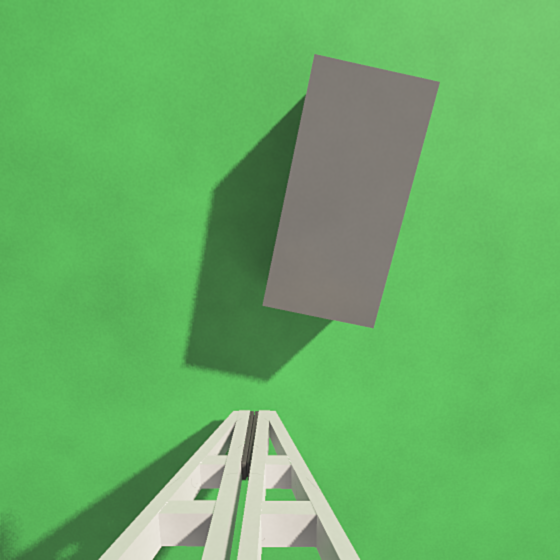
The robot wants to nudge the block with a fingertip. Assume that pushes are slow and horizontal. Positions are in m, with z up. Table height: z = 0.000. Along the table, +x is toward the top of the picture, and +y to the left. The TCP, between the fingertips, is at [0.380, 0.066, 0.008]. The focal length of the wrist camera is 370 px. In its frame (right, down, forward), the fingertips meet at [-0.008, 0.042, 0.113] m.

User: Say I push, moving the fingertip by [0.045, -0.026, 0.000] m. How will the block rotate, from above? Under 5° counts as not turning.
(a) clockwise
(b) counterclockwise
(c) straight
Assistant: b
